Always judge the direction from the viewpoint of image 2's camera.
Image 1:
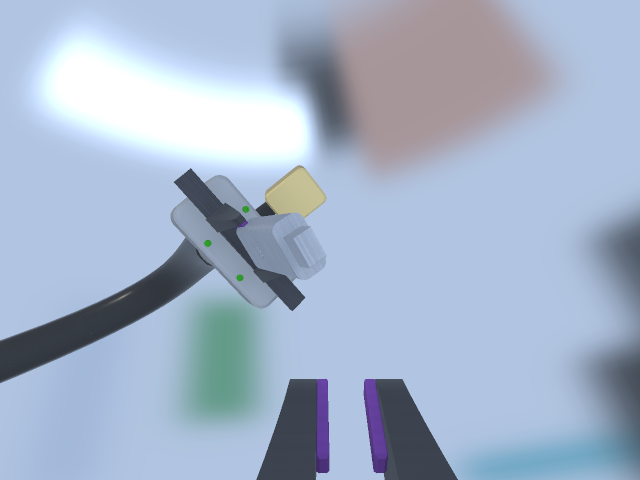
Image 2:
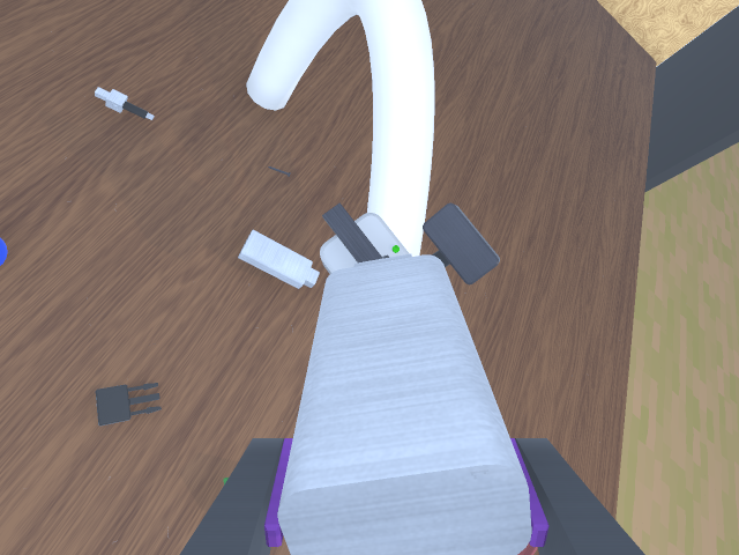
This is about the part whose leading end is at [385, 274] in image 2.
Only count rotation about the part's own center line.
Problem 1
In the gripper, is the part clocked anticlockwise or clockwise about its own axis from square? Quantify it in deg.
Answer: Anticlockwise, 11 degrees
